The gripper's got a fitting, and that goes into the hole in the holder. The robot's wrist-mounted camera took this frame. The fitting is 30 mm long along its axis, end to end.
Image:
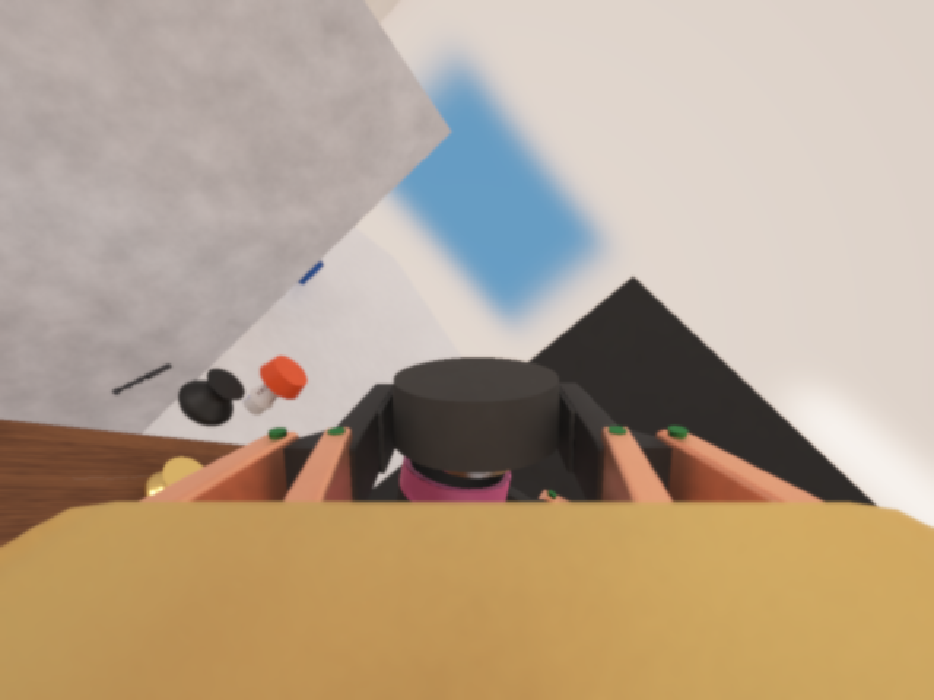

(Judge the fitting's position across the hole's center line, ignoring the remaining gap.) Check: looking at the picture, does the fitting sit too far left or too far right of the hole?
Too far right
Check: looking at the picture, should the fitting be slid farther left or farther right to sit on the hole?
Farther left
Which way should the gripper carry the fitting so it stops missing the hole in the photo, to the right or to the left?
It should carry it to the left.
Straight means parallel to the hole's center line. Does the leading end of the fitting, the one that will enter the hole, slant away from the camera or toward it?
away
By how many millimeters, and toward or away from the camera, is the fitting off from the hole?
13 mm toward the camera.
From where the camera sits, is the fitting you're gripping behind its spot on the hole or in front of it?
In front
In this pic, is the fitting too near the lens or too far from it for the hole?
Too near
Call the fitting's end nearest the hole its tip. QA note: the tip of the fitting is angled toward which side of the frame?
Right
